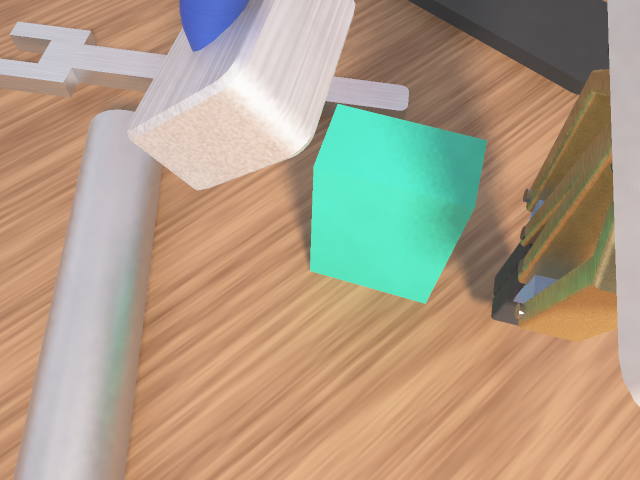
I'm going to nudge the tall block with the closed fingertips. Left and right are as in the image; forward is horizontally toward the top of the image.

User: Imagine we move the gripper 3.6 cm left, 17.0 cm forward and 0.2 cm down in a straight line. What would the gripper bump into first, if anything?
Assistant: The tall block
